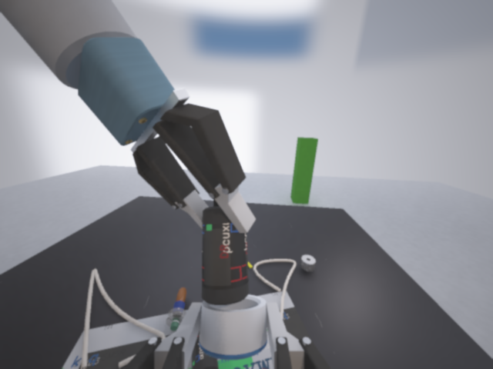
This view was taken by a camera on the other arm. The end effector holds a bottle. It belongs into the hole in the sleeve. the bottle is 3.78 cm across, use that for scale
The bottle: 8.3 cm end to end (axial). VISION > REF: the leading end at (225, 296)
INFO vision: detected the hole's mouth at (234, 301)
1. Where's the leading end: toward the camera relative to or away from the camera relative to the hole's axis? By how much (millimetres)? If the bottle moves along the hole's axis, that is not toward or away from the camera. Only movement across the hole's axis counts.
Unclear from this view: somewhere between 13.0 mm toward and 0.0 mm. A closer look or another angle would help.

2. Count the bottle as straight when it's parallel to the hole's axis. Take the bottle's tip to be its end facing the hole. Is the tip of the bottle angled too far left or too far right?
Too far right

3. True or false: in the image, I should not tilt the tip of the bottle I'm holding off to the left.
False

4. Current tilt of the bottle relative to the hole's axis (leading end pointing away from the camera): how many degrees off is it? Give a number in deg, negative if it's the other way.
6

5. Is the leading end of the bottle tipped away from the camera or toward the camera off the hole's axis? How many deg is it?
Away, 6°

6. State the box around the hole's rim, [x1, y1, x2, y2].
[210, 295, 258, 309]

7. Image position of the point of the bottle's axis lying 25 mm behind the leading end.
(225, 262)

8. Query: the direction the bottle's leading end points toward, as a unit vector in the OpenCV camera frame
[0.05, 0.97, -0.24]

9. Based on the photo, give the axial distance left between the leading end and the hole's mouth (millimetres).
5.1 mm

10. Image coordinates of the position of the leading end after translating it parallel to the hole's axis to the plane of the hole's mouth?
(225, 303)

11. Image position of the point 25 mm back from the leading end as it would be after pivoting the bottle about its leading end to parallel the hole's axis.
(227, 262)
